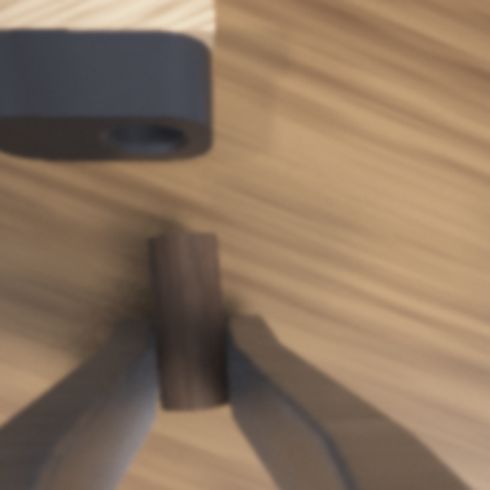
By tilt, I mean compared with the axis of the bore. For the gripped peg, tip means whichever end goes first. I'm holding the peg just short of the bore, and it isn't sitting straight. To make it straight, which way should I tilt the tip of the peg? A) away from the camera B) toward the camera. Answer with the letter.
A
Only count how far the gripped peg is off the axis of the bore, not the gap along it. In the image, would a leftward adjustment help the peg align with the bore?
Yes
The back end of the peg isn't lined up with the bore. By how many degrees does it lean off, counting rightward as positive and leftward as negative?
+3°
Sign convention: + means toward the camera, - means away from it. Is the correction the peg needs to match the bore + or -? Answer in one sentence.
The correction is +.
